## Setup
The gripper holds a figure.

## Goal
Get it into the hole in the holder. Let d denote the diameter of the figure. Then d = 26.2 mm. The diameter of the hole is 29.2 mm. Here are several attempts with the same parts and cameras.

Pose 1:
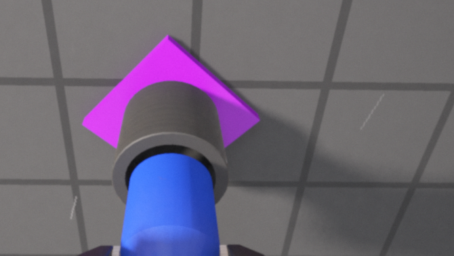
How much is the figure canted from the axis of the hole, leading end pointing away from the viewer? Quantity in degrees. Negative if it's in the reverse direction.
0
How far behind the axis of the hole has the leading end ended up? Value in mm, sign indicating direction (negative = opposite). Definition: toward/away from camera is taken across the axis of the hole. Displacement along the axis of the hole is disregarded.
0.6

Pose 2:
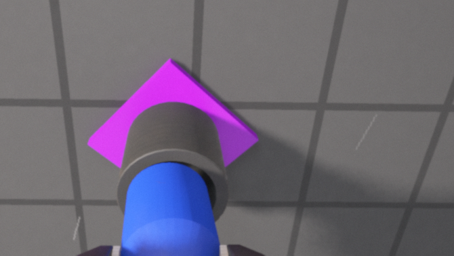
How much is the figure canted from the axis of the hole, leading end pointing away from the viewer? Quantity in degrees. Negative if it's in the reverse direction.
7
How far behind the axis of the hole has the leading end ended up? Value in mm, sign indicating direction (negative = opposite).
-2.3

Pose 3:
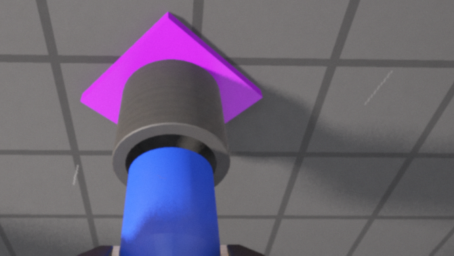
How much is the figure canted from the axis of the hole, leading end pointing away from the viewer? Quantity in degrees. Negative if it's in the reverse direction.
0
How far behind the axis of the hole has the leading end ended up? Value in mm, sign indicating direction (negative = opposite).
0.1

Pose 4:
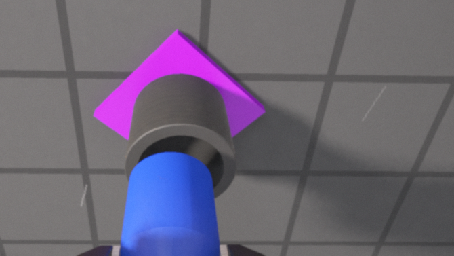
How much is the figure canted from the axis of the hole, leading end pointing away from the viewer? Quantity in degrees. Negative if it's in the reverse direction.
0
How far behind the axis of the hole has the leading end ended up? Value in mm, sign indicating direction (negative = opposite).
-1.2

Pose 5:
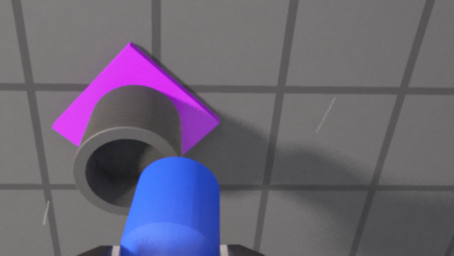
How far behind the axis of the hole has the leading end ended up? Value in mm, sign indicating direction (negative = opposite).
-2.1

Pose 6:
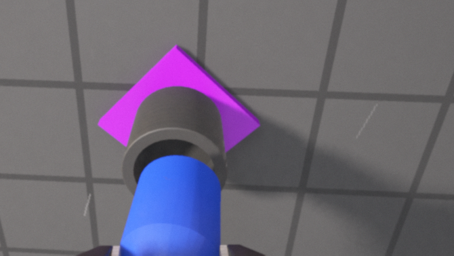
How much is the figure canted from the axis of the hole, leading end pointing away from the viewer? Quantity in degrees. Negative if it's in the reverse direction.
-1
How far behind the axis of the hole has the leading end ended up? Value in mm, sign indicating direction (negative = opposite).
-4.9

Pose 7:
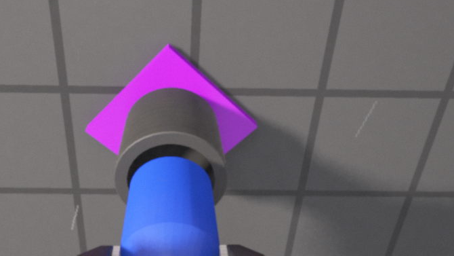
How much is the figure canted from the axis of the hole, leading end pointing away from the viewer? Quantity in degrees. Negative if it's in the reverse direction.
0
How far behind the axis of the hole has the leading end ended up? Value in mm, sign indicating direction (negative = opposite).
0.0

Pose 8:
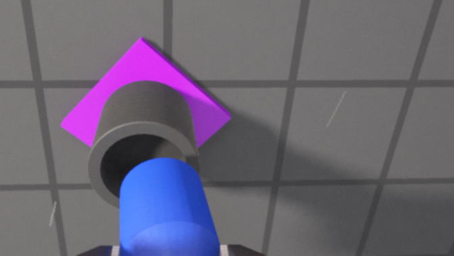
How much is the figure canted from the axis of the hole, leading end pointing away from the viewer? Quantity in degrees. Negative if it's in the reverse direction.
1
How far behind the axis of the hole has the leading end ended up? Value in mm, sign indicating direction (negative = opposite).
2.2
